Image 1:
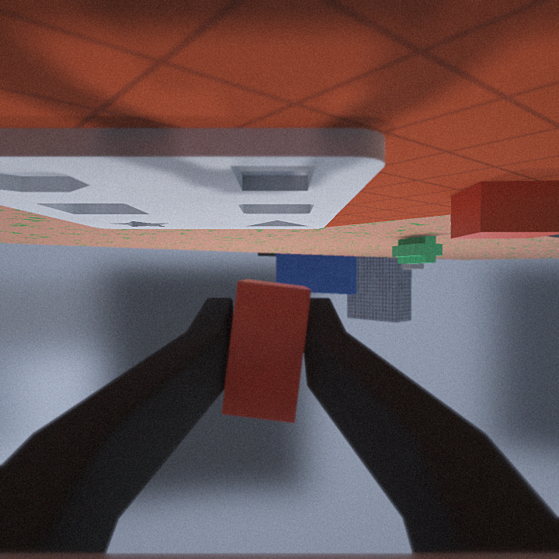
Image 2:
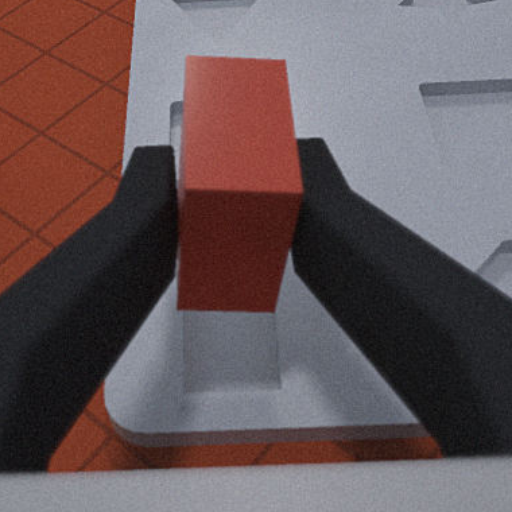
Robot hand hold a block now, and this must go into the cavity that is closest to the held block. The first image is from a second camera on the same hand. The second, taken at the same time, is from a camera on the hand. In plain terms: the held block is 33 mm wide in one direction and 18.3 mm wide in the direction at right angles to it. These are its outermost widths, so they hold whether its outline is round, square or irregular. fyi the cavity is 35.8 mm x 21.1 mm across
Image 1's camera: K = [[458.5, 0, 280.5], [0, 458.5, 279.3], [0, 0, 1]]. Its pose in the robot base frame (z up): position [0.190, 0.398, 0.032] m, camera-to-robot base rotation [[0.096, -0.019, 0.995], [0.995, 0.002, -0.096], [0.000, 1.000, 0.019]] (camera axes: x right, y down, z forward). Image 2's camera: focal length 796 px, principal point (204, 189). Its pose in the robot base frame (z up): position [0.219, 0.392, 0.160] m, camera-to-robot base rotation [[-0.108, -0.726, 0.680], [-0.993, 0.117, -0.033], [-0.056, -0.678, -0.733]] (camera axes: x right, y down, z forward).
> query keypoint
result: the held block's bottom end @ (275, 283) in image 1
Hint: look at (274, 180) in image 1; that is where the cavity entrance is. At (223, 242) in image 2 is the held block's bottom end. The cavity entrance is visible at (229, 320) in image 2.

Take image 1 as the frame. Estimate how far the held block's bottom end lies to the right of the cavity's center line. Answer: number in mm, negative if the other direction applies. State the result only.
0
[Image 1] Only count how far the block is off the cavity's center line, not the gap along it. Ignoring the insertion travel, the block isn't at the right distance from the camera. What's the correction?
Move it farther from the camera.
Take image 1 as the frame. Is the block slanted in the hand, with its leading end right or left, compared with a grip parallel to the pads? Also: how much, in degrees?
7.0 degrees right
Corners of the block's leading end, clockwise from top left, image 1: (237, 280), (247, 279), (304, 286), (311, 289)
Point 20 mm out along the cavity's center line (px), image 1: (274, 250)
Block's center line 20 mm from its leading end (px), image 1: (266, 353)
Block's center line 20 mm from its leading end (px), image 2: (232, 173)
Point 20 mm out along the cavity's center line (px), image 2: (226, 266)
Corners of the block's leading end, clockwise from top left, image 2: (178, 180), (263, 183), (274, 313), (176, 310)
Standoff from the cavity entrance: 29 mm
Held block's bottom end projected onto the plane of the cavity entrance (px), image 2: (228, 323)
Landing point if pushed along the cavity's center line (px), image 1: (275, 179)
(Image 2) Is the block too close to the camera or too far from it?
Too close
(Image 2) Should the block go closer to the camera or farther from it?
Farther
